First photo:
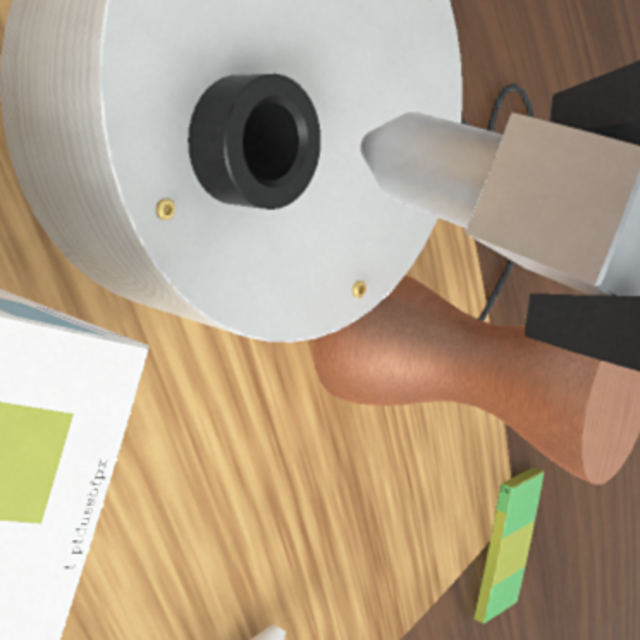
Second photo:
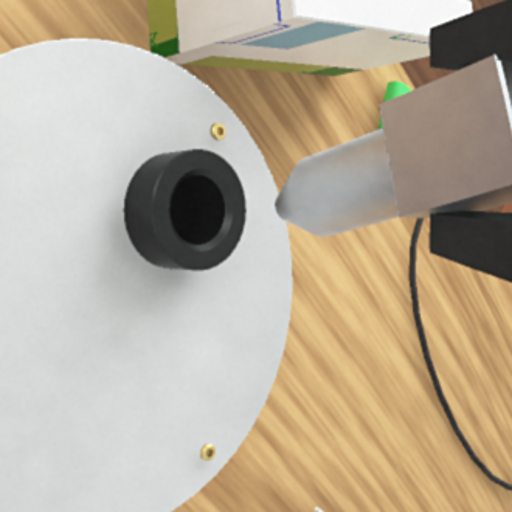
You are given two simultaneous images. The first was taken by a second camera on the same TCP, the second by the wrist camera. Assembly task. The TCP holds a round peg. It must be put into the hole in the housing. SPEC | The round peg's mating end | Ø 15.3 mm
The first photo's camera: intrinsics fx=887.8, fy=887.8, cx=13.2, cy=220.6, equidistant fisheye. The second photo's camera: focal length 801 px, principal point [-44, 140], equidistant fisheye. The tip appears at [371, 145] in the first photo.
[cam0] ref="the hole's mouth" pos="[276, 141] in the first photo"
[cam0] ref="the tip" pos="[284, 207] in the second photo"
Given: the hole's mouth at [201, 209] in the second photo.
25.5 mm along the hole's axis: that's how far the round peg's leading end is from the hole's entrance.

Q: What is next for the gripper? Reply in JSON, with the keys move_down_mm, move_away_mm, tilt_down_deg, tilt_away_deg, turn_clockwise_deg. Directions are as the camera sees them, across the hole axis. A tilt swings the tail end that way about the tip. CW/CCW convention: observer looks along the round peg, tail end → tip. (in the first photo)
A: {"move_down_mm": 0.2, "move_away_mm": 1.0, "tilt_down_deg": -10, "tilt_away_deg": 6, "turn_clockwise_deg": 0}
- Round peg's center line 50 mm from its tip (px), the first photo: [609, 224]
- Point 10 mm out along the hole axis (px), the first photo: [312, 143]
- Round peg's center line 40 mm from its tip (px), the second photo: [451, 152]
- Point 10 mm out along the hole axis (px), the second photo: [230, 209]
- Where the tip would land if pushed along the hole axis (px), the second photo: [205, 209]
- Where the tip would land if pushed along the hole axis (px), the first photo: [272, 140]
